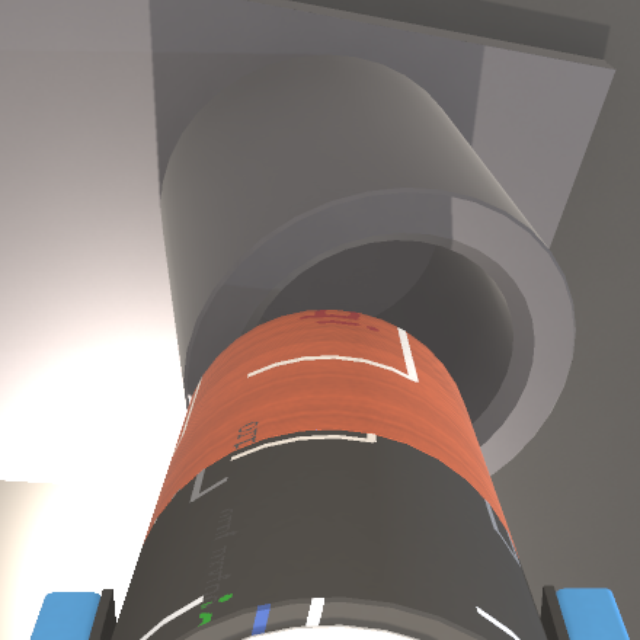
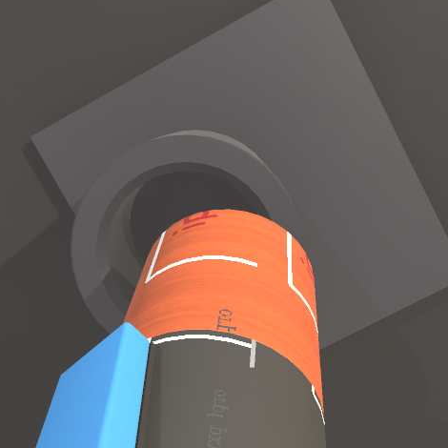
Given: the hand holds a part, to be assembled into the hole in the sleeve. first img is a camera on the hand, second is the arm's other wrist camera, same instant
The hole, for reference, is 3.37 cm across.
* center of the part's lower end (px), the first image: (326, 447)
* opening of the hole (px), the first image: (385, 370)
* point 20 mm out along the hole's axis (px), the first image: (430, 479)
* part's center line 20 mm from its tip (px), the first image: (327, 529)
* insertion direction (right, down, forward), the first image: [-0.18, -0.48, 0.86]
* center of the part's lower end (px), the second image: (228, 283)
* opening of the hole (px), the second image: (186, 252)
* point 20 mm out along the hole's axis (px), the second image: (180, 277)
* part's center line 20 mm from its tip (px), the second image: (218, 351)
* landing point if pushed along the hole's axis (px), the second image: (227, 272)
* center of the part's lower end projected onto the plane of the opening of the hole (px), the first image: (313, 402)
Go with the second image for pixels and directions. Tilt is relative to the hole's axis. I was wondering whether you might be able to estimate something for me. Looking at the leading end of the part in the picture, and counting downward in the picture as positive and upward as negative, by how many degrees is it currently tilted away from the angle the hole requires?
-19°
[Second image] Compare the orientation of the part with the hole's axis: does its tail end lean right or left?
left
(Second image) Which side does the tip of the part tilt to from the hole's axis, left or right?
right
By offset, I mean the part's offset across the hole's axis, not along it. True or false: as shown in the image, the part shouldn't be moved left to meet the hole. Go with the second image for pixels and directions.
False
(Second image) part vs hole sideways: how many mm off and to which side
9 mm, right
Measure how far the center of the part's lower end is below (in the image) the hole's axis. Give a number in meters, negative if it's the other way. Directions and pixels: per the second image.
0.004
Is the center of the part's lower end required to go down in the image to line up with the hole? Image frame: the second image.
no
